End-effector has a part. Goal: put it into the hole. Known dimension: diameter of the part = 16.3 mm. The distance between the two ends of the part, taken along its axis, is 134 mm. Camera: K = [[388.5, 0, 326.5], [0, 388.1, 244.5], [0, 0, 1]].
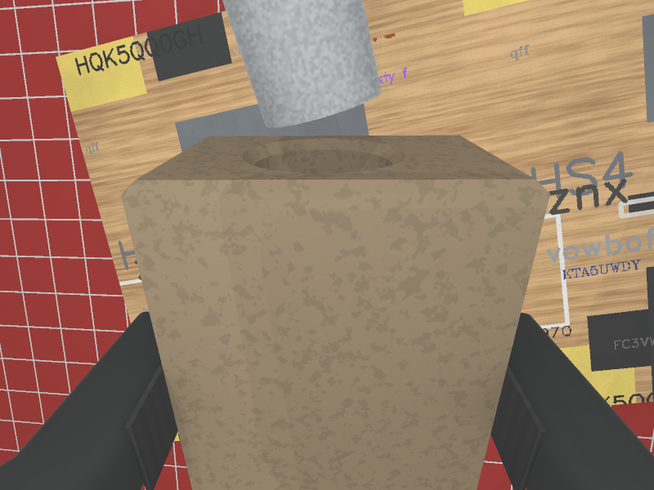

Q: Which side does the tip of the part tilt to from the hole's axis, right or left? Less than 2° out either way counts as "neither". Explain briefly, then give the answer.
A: Tip at [322, 107]
10 mm back along its center line: [300, 26]
If it were straight, that would be at [321, 23]
The difference has a component of 21.1 px left
At about 7.98 px/mm, that's 21.1 / 7.98 = 2.6 mm
Its back end leans asin(2.6 / 10) = 15° that way, so its tip points right
Answer: Right
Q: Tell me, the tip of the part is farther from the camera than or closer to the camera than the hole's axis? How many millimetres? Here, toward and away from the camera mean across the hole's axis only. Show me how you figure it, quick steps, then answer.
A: Tip at [322, 107], hole at [323, 152]
Gap along the axis ≈ 6.0 mm
Pushed straight in, it lands at [323, 151]
Its miss has a component of 1.3 px farther from the camera
Scale that way ≈ 1.47 px/mm
Offset = 1.3 / 1.47 = 0.9 mm
Answer: Farther, 0.9 mm
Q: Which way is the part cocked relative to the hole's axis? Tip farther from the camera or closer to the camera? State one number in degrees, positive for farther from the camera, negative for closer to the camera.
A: 2
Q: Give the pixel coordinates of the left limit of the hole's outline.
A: [254, 153]
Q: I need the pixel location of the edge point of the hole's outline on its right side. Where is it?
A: [392, 152]
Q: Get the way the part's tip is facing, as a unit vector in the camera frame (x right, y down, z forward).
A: [0.27, 0.85, 0.45]
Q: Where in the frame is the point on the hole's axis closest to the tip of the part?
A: [323, 108]
